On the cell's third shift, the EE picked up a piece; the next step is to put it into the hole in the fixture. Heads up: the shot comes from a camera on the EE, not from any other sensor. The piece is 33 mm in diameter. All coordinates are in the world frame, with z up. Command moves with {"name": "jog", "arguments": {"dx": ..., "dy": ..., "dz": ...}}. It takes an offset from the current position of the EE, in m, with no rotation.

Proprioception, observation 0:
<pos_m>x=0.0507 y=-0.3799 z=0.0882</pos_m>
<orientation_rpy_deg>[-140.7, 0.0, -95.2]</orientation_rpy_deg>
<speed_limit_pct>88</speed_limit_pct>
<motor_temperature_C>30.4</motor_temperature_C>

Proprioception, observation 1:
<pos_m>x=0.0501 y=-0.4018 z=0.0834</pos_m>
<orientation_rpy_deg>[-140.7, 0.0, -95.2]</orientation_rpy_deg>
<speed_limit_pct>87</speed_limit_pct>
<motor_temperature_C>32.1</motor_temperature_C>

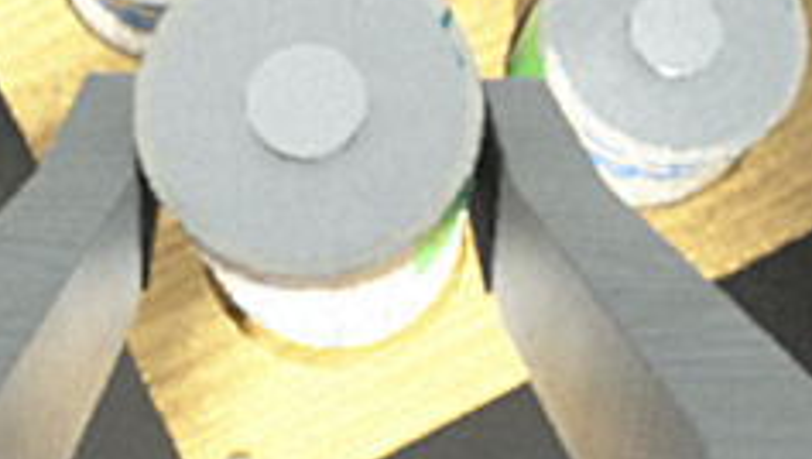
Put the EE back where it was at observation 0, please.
{"name": "jog", "arguments": {"dx": 0.0006, "dy": 0.0219, "dz": 0.0048}}
